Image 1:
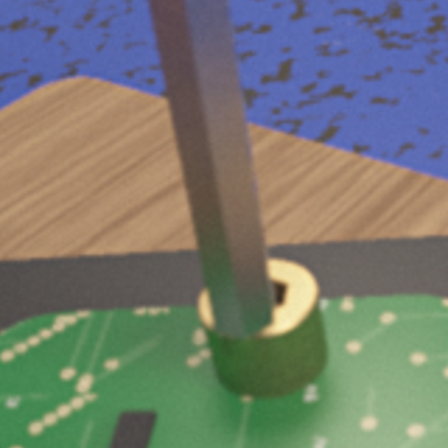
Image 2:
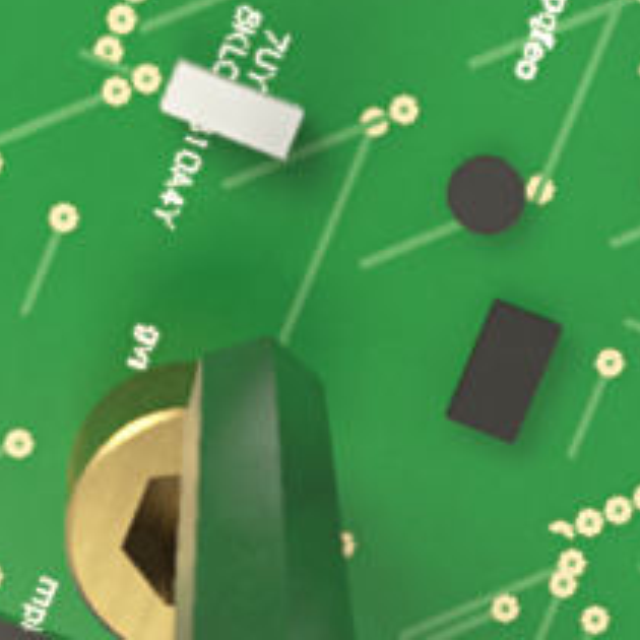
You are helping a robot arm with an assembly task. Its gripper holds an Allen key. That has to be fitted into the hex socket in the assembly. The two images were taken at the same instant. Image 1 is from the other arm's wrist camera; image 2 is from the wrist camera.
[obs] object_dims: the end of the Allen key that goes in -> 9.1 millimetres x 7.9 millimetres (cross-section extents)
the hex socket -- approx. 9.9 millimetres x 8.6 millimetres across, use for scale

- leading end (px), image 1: [245, 321]
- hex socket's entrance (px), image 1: [257, 295]
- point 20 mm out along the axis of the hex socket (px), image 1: [228, 171]
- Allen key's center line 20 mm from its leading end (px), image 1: [221, 181]
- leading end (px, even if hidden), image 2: [254, 399]
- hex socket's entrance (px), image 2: [196, 536]
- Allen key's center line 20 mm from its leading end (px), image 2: [258, 521]
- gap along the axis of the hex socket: 0.4 cm
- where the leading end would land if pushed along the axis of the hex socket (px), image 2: [249, 381]
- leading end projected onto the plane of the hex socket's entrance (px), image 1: [251, 346]

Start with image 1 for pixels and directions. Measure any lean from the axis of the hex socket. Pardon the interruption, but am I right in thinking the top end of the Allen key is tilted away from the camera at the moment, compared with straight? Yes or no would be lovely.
Yes

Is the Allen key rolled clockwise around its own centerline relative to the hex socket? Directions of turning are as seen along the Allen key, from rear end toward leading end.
no

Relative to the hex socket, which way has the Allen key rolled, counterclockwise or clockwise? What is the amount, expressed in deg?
counterclockwise, 8.9°

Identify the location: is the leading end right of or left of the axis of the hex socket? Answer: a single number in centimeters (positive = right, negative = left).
-0.2

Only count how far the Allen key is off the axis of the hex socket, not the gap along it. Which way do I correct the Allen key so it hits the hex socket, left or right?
right

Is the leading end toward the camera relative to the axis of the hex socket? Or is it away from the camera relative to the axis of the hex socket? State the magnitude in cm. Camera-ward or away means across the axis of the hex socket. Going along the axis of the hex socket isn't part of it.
toward, 1.1 cm

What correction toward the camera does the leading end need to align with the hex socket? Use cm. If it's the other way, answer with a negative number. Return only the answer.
-1.1
